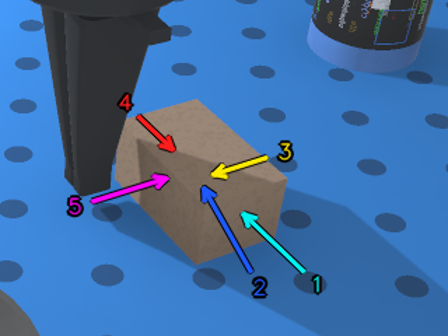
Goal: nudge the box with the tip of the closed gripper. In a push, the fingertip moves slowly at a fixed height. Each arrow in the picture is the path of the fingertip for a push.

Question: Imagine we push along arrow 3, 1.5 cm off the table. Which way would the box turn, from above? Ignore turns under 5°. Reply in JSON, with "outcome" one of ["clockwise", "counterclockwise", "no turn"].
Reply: {"outcome": "no turn"}
